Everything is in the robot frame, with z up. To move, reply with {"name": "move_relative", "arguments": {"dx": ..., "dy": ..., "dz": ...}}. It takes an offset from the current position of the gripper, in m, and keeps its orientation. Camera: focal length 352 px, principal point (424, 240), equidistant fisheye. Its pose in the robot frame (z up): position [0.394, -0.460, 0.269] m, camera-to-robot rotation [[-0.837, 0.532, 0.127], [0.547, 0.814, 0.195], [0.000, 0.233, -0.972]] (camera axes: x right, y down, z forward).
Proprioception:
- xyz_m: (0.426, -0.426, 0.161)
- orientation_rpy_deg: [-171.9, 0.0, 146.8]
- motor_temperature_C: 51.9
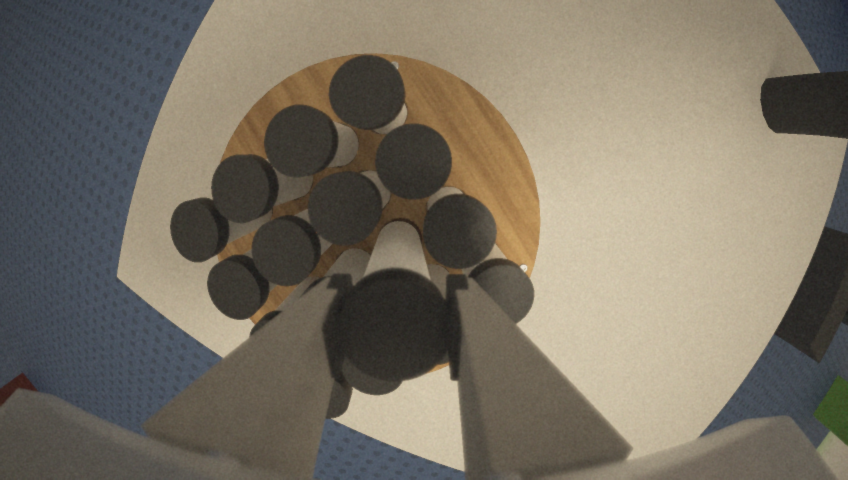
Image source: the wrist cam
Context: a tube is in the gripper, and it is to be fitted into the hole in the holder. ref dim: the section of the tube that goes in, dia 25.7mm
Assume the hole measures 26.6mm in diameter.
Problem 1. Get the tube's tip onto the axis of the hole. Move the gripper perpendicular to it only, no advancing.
{"name": "move_relative", "arguments": {"dx": -0.001, "dy": 0.000, "dz": 0.000}}
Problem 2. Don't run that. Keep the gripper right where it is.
{"name": "move_relative", "arguments": {"dx": 0.000, "dy": 0.000, "dz": 0.000}}
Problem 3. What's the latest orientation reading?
[-171.9, 0.0, 146.8]
